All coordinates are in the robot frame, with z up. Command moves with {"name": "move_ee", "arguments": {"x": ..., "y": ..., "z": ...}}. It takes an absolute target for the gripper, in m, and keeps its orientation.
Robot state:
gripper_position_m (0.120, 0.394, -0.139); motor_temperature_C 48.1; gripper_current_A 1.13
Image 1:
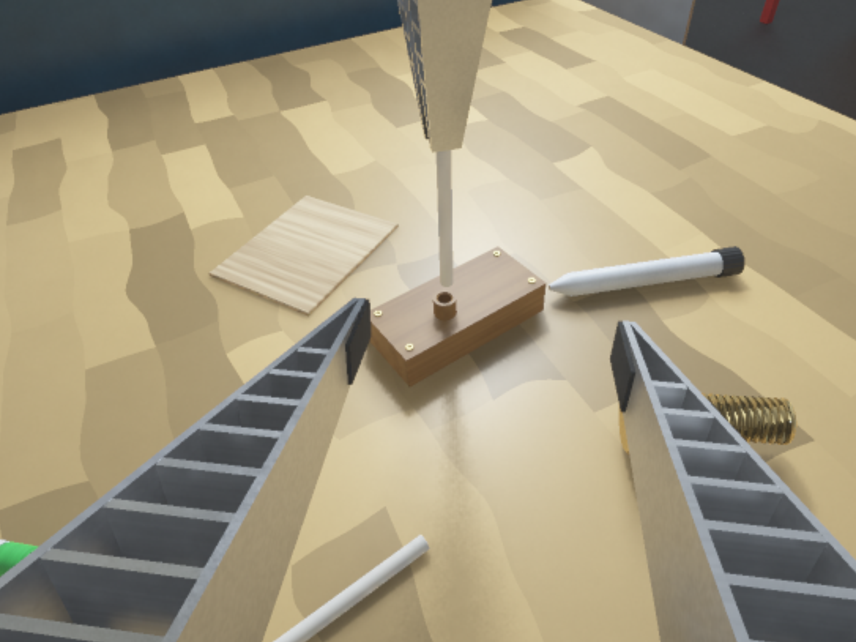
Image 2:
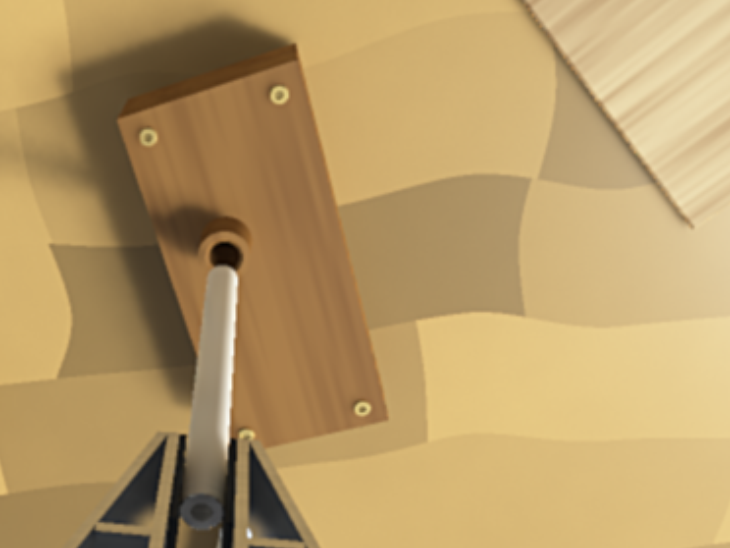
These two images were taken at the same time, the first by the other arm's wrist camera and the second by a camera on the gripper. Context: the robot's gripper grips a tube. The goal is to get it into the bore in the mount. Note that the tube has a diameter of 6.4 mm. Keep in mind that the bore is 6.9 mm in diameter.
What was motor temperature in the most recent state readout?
48.1 C

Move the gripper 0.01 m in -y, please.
{"name": "move_ee", "arguments": {"x": 0.120, "y": 0.384, "z": -0.139}}
